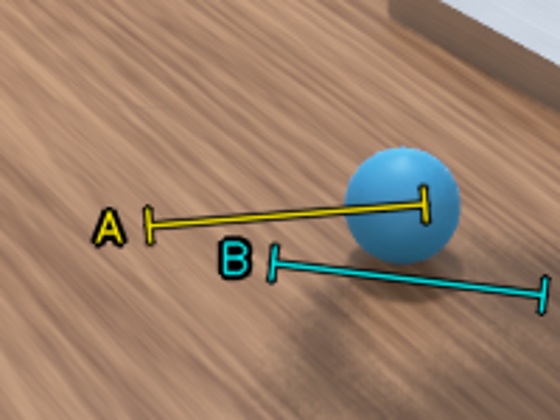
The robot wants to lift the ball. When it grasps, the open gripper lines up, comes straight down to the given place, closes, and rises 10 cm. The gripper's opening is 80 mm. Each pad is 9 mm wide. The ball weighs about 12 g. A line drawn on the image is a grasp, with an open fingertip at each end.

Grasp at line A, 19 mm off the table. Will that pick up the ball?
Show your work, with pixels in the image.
Open fingertips: (148, 225) and (424, 204)
Way in: a finger hits the ball at (425, 157).
Answer: No
